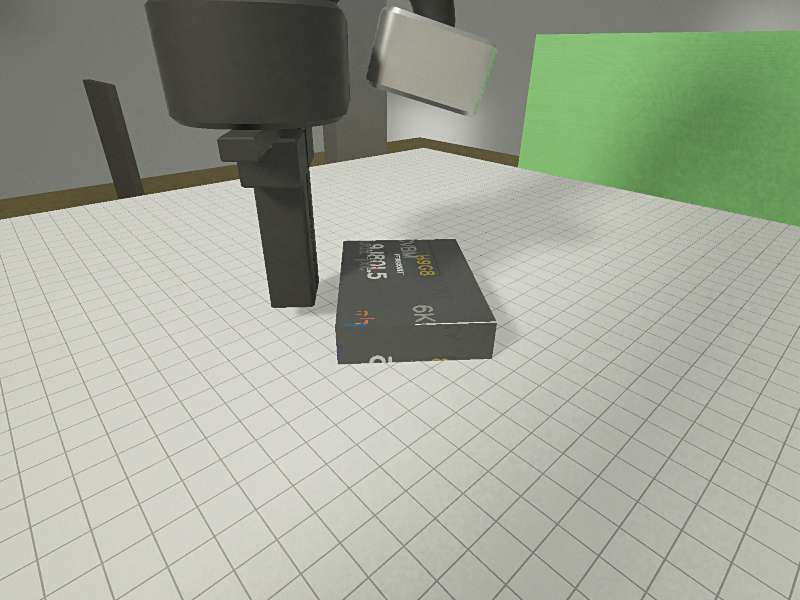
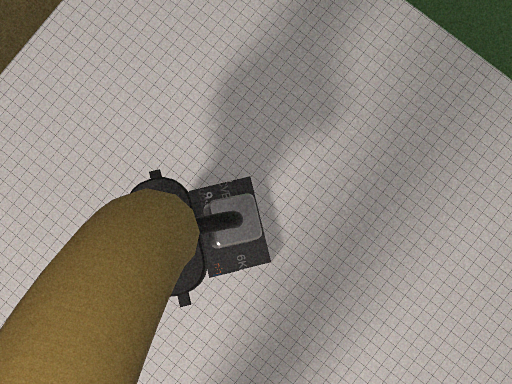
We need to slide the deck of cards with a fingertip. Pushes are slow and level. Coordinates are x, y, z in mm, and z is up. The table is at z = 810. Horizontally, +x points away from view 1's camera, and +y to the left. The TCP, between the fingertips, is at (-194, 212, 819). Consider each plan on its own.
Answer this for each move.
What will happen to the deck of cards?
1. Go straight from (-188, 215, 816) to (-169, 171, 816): It slides, and turns clockwise by about 20° (seen from above).
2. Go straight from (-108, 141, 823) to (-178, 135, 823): It slides, and turns clockwise by about 30° (seen from above).
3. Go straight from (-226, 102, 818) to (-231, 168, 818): It slides, and turns clockwise by about 40° (seen from above).
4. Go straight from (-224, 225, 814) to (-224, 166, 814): It slides, and turns counterclockwise by about 30° (seen from above).
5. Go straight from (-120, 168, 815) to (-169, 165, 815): It slides along with almost no turn.
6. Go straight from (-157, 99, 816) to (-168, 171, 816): It slides, and turns counterclockwise by about 35° (seen from above).
